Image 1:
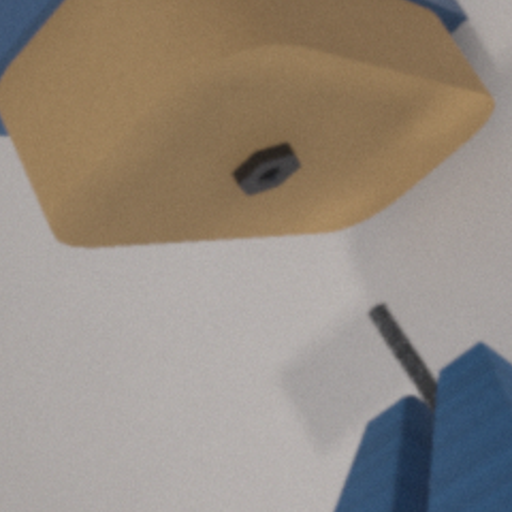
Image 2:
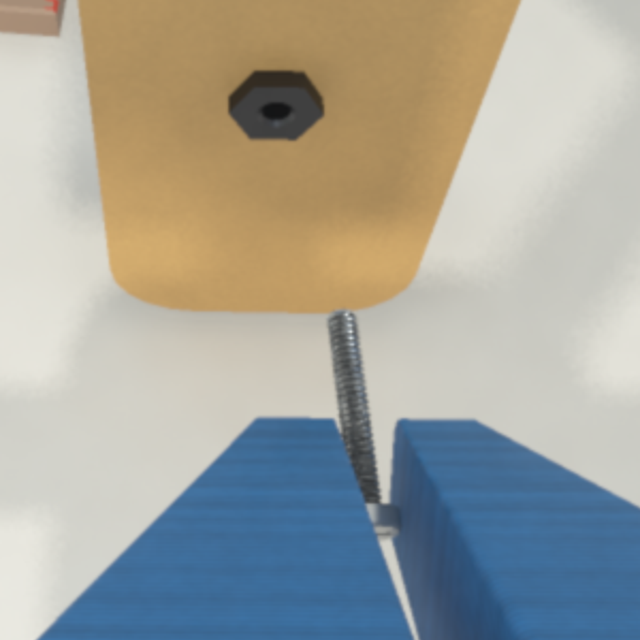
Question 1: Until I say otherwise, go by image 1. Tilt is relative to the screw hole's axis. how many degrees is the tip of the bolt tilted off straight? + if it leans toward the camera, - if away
-2°
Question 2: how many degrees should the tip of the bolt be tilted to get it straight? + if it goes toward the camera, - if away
+2°
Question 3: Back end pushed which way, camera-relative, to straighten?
Away from the camera.
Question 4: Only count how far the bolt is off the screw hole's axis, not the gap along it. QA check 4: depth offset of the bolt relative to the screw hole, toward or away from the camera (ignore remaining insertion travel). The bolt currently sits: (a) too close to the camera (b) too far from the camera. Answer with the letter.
a
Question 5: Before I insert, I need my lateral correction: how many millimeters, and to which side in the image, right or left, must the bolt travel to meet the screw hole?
4 mm, left
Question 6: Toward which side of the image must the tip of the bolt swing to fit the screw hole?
Right
